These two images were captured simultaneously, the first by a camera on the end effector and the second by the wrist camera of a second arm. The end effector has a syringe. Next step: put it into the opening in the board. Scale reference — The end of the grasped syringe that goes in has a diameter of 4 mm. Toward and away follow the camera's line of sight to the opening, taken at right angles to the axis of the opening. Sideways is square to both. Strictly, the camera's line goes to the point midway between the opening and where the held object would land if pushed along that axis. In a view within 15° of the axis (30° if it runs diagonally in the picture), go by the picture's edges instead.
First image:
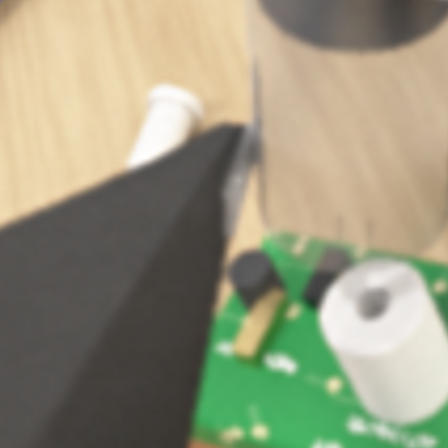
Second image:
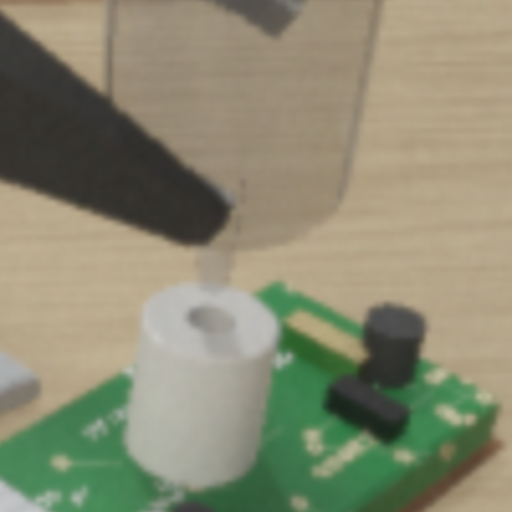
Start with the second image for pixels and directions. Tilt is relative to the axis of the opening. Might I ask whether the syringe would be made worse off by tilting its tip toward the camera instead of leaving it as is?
No

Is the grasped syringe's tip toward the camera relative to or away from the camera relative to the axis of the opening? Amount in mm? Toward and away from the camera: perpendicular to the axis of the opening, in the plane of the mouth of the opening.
away, 1.2 mm

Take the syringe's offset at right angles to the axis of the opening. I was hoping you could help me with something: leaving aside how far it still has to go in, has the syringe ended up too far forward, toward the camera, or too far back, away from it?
back
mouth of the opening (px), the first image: (372, 303)
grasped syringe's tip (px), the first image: (354, 291)
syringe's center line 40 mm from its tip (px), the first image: (357, 38)
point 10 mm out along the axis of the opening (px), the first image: (347, 252)
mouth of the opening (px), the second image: (211, 319)
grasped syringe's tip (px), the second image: (213, 280)
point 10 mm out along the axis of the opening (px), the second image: (225, 230)
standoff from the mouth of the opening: 3.6 mm
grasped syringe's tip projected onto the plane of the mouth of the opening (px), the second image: (208, 311)
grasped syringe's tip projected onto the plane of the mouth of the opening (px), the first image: (363, 309)
